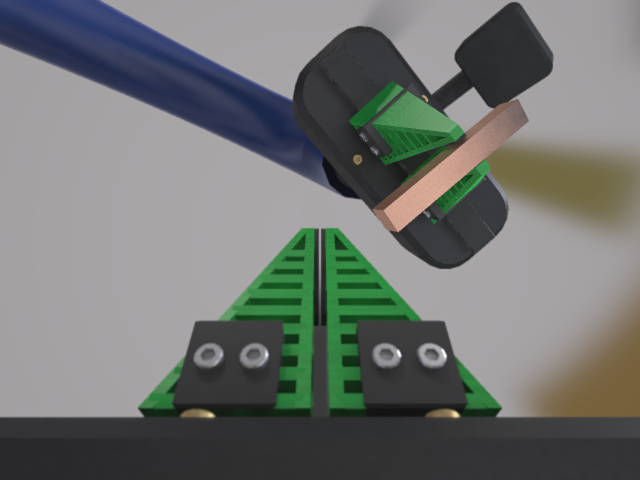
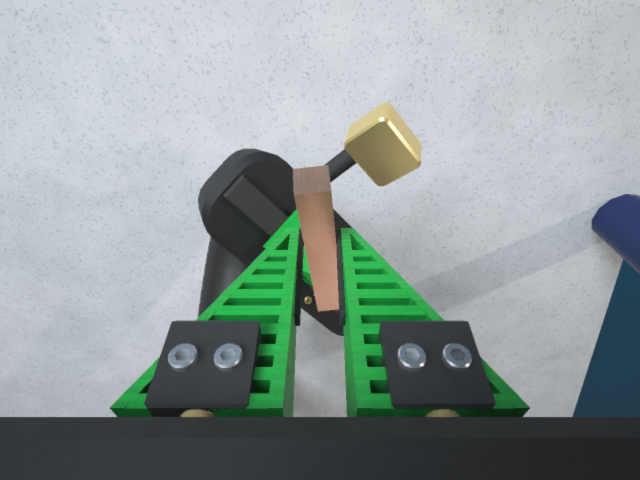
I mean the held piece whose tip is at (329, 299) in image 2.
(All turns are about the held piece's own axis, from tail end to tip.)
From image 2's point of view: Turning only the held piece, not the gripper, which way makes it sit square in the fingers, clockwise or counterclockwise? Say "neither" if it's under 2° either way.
clockwise

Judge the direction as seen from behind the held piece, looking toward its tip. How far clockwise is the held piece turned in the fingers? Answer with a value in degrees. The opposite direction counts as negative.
-4
